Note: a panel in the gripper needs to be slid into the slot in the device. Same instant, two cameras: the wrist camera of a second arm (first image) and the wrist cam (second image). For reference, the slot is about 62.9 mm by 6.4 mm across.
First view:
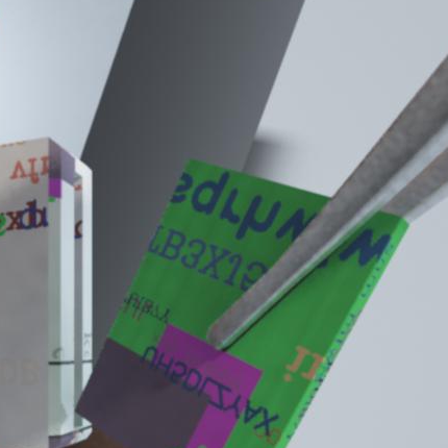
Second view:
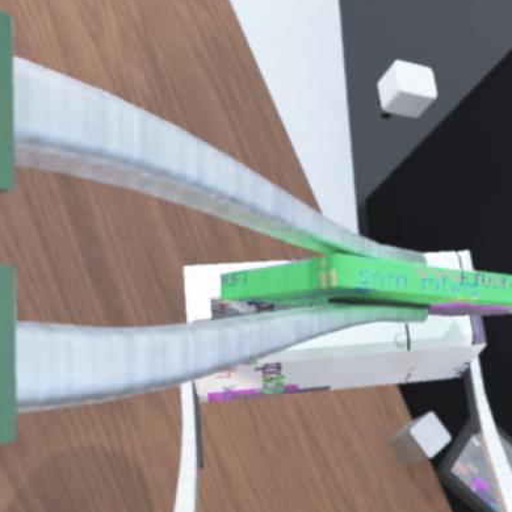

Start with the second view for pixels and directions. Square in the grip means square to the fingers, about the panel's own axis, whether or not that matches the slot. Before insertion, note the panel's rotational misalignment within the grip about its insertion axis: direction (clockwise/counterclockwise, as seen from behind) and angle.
Clockwise, 2°

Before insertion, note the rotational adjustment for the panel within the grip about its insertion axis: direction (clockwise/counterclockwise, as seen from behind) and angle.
Counterclockwise, 2°

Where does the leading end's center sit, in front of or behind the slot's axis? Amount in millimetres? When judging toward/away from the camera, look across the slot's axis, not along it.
5.7 mm in front

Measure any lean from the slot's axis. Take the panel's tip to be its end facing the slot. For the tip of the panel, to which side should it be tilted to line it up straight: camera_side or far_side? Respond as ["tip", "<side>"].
["tip", "camera_side"]

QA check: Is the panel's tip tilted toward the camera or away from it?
The tip is tilted 10° away from the camera.

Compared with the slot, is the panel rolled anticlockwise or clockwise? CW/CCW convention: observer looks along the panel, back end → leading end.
Clockwise

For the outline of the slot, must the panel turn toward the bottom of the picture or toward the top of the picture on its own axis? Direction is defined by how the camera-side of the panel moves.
Down

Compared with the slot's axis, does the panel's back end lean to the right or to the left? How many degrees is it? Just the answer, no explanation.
31 degrees right

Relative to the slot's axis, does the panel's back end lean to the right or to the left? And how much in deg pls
31 degrees right
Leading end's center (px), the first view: [134, 292]
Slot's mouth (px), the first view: [78, 300]
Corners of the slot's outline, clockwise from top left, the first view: [74, 170], [82, 176], [82, 426], [74, 429]
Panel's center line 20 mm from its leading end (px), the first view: [207, 328]
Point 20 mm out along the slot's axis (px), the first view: [160, 297]
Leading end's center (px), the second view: [348, 297]
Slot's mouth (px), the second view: [342, 299]
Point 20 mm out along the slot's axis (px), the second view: [350, 266]
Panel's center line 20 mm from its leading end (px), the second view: [400, 292]
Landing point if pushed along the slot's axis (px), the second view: [341, 321]
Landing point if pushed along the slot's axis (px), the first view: [70, 295]

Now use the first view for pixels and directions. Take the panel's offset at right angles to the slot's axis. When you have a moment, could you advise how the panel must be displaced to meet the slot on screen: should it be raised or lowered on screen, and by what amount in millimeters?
Lowered, 1.4 mm

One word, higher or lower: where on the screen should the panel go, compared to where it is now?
lower
